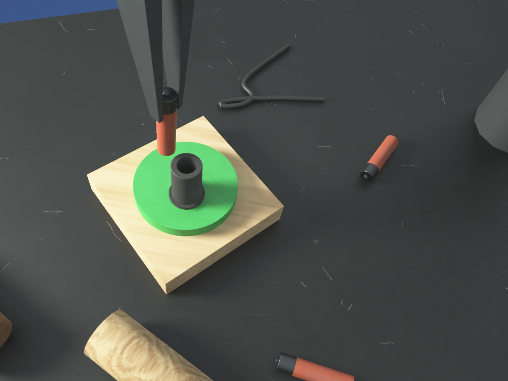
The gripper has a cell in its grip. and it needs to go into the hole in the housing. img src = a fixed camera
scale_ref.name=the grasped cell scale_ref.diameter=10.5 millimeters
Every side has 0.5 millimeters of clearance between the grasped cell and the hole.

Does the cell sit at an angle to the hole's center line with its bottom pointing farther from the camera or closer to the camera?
closer

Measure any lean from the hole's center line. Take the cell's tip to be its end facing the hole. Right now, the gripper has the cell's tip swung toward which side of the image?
Left

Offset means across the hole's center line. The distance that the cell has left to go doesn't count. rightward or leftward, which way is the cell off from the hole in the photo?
leftward

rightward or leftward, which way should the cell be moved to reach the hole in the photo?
rightward

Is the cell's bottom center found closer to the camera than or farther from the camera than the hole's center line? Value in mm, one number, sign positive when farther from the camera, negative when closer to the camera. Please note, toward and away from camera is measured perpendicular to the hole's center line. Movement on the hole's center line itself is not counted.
11

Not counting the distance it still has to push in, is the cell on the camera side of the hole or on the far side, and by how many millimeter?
On the far side, 11 mm.

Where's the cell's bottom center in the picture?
(166, 149)

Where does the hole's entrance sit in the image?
(186, 165)

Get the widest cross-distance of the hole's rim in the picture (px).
20 px

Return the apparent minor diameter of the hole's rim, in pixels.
16 px

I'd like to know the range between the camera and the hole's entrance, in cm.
27.2 cm

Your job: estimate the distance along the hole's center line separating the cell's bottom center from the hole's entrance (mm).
2 mm

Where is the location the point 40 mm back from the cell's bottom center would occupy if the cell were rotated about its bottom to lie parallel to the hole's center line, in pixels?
(163, 101)

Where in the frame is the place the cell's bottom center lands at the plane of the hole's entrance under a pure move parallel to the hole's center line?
(166, 150)
